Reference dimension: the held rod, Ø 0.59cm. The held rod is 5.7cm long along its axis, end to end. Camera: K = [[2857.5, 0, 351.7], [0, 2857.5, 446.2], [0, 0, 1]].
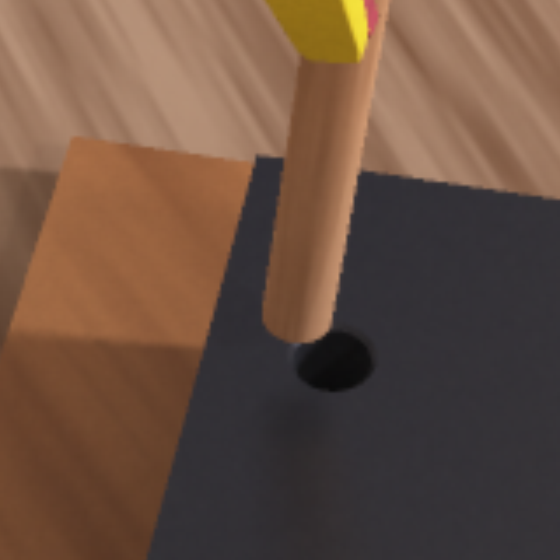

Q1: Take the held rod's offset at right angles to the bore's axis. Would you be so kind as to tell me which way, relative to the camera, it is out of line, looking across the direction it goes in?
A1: Toward the camera
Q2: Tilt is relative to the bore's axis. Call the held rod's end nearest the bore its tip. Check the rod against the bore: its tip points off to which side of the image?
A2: Left
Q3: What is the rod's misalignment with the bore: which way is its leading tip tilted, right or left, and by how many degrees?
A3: Left, 5 degrees
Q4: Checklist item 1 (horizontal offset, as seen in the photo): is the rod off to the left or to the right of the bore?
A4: Left
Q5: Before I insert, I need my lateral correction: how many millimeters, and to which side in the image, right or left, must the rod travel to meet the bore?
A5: 3 mm, right
